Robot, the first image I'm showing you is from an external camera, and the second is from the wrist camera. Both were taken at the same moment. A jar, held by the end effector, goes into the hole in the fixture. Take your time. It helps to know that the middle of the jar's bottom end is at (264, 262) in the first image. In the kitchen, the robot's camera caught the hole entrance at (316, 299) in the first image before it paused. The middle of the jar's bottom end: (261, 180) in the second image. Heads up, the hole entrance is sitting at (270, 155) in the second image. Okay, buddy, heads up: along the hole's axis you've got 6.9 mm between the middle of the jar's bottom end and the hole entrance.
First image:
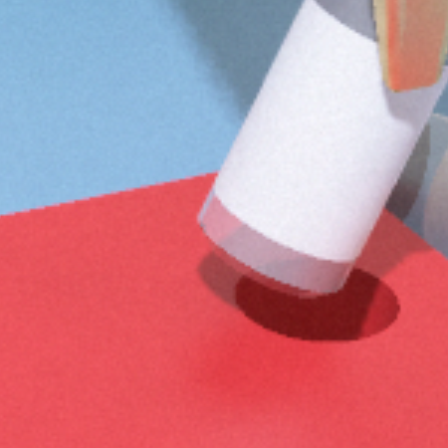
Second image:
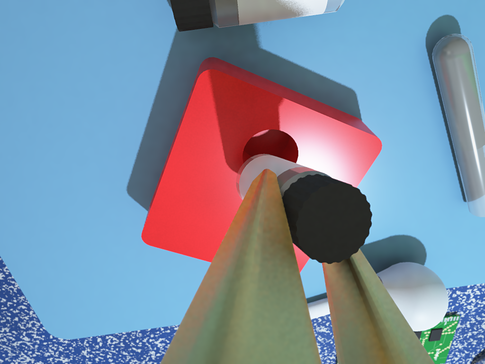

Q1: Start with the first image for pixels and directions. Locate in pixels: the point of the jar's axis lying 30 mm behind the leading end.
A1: (363, 66)

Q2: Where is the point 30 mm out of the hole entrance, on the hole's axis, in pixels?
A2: (338, 100)

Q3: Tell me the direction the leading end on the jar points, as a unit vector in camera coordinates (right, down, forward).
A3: [-0.43, 0.87, 0.24]

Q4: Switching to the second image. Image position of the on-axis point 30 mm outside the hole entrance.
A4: (282, 196)

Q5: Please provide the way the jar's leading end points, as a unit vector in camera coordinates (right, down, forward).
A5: [-0.26, -0.18, 0.95]

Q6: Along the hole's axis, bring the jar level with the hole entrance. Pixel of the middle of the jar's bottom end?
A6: (259, 172)

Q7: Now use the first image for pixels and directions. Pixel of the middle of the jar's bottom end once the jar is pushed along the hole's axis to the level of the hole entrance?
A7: (260, 307)

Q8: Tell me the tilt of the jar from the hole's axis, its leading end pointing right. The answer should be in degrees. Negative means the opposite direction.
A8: -19.7

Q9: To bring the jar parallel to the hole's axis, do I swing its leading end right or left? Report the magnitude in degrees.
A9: right, 19.7 degrees

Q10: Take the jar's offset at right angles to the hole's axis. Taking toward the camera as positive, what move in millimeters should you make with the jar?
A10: -3.8 mm

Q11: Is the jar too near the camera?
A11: Yes

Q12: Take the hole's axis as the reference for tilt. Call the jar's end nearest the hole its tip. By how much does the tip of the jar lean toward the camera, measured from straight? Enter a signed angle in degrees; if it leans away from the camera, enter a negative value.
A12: 9.8°
